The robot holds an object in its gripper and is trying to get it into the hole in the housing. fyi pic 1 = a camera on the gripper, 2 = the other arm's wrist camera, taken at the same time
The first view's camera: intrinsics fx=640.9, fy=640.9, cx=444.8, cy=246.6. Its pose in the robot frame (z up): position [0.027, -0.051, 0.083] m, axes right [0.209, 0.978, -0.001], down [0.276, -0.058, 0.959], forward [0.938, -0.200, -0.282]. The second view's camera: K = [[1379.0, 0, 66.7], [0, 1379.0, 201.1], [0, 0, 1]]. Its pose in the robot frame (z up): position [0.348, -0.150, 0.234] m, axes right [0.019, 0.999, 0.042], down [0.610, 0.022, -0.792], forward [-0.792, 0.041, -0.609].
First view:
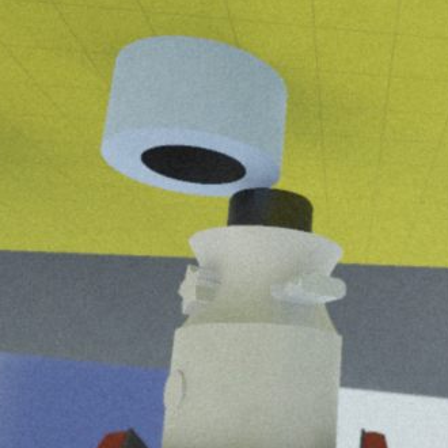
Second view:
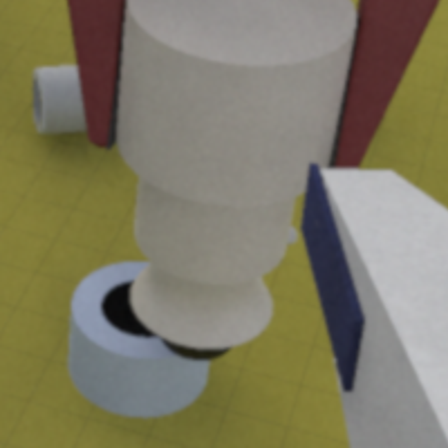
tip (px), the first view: (272, 201)
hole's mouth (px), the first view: (194, 166)
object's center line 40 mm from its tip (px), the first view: (255, 407)
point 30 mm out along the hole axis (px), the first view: (175, 325)
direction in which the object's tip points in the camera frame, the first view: [0.00, -0.96, 0.28]
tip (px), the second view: (196, 334)
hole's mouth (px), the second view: (143, 308)
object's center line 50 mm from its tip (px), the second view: (223, 137)
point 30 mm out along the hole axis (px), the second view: (155, 198)
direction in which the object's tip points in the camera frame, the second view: [-0.04, 0.79, 0.61]
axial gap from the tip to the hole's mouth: 4 mm
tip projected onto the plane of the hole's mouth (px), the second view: (194, 347)
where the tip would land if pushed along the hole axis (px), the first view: (273, 185)
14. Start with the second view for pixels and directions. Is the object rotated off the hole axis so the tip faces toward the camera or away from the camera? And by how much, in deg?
0 degrees
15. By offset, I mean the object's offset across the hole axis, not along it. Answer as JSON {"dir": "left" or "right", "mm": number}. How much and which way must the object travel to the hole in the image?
{"dir": "left", "mm": 12}
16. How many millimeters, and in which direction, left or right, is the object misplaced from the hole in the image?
12 mm, right
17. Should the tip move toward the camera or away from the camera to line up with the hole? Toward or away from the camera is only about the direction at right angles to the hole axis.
away
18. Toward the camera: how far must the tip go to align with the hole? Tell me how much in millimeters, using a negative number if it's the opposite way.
-10
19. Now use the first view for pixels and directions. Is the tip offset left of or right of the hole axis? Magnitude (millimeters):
right, 15 mm
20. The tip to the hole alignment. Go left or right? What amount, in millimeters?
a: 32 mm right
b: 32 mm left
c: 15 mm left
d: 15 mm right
c
